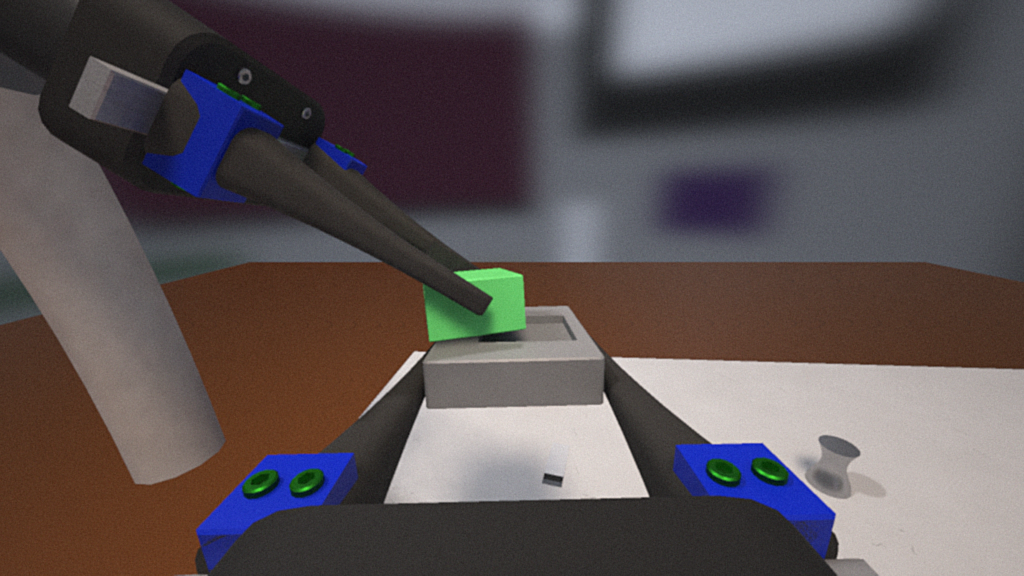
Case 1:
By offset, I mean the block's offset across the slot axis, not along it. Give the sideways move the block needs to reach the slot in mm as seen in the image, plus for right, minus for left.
+22.0 mm
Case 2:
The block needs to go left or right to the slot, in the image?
Right
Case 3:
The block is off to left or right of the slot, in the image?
Left
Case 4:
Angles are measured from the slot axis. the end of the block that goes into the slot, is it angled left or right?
right
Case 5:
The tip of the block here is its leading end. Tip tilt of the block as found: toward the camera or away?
As found, the tip is tilted 2° toward the camera.
